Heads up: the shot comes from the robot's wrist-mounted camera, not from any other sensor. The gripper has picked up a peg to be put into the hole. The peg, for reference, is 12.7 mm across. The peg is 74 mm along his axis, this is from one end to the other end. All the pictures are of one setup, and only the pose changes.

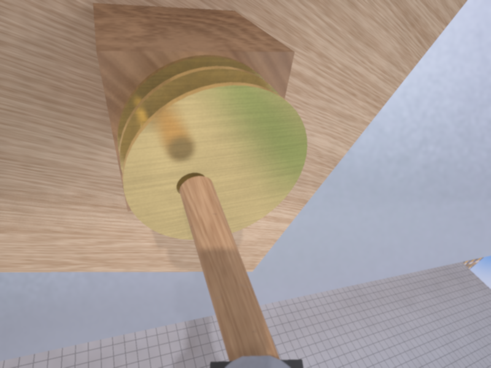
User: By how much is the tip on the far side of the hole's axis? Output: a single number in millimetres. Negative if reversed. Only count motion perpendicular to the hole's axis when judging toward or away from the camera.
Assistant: -10.7
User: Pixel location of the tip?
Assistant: [195, 185]
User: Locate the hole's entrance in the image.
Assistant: [192, 185]
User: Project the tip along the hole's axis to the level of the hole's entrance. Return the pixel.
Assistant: [187, 166]
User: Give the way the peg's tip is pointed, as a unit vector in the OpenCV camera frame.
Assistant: [-0.35, -0.75, 0.56]

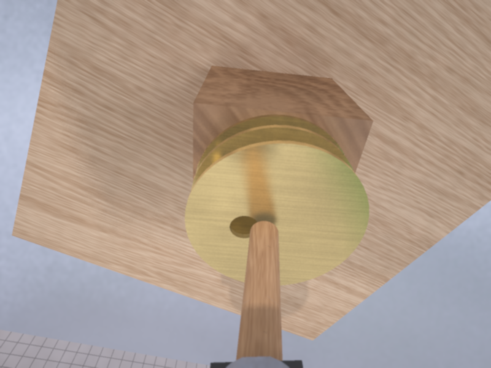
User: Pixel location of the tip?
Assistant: [264, 231]
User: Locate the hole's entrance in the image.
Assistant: [244, 227]
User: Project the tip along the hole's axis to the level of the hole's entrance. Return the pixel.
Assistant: [264, 227]
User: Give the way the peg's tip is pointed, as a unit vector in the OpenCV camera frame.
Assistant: [0.08, -0.45, 0.89]

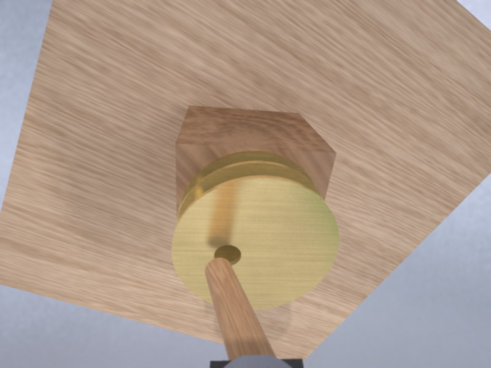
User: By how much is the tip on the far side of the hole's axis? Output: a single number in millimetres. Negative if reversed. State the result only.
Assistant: 0.2
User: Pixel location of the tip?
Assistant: [218, 269]
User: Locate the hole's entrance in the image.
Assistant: [227, 255]
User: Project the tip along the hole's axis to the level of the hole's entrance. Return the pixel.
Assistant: [218, 256]
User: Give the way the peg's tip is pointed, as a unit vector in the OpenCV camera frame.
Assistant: [-0.25, -0.16, 0.95]

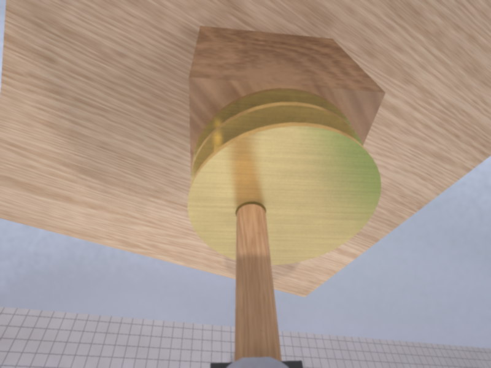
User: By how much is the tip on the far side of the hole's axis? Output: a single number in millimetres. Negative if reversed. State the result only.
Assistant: 0.1
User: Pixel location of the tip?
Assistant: [251, 213]
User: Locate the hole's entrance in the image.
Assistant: [250, 212]
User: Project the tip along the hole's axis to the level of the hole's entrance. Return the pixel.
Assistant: [250, 212]
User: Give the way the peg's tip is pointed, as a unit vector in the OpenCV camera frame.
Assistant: [-0.02, -0.57, 0.82]

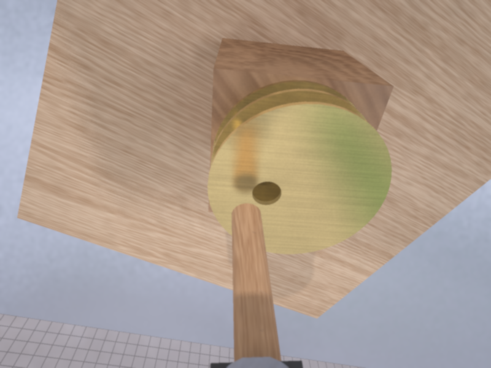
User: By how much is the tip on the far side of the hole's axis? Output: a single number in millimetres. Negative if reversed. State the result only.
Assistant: 1.5
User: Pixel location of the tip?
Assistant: [246, 213]
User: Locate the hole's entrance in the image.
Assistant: [266, 193]
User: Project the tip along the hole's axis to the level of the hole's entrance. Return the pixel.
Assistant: [245, 197]
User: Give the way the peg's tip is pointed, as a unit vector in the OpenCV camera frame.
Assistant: [-0.05, -0.58, 0.82]

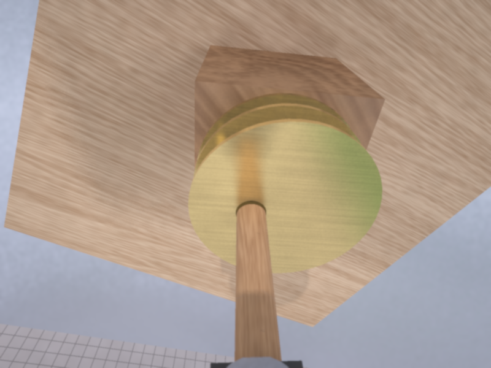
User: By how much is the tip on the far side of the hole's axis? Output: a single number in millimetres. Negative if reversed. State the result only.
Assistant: 0.0
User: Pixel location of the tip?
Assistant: [251, 213]
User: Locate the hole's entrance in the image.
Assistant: [251, 212]
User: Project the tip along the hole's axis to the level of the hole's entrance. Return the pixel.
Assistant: [251, 212]
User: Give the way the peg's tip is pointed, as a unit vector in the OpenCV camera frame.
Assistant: [-0.02, -0.57, 0.82]

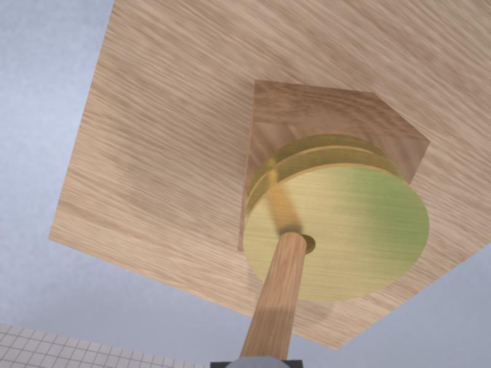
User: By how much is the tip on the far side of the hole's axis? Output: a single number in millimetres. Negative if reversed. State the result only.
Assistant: -4.8
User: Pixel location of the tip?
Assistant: [292, 243]
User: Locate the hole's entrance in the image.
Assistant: [301, 245]
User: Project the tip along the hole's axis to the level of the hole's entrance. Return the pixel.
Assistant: [292, 238]
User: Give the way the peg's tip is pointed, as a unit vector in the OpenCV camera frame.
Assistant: [0.28, -0.37, 0.89]

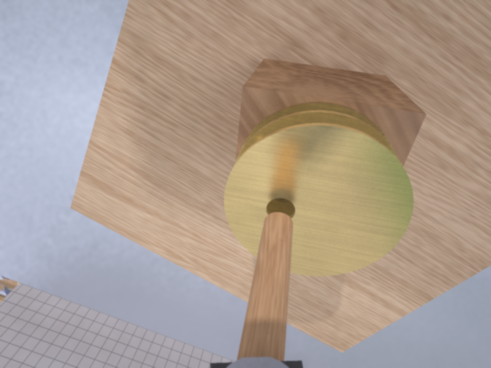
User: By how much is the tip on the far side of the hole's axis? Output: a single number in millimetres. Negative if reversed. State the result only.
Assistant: -0.1
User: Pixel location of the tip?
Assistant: [278, 222]
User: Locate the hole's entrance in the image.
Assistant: [280, 210]
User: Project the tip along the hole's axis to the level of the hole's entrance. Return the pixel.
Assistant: [280, 209]
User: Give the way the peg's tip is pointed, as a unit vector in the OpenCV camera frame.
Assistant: [0.18, -0.52, 0.84]
